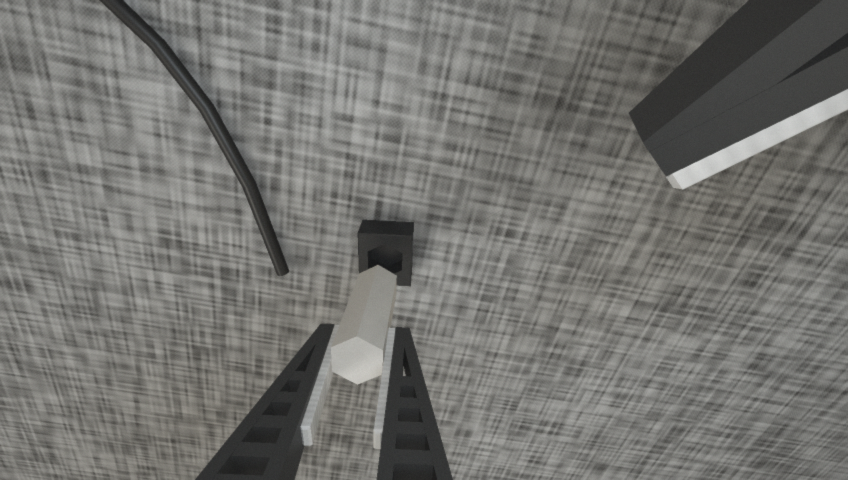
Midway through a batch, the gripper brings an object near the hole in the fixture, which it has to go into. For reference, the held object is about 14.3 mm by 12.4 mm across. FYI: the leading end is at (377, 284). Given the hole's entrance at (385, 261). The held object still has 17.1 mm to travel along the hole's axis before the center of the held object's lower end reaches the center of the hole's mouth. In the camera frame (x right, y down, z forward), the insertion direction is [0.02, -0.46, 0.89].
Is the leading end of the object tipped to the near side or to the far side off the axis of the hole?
Far side
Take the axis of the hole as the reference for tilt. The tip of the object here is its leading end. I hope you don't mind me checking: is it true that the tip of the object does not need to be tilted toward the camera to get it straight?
No
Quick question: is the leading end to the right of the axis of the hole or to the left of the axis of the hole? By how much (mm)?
Left, 0.8 mm
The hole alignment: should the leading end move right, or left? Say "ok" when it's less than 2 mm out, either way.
ok
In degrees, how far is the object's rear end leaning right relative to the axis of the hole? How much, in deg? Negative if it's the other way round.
-2
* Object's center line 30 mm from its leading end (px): (363, 339)
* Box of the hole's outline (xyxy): [367, 244, 402, 276]
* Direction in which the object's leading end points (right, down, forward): [0.02, -0.38, 0.93]
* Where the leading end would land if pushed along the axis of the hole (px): (383, 258)
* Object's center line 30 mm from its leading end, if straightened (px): (364, 347)
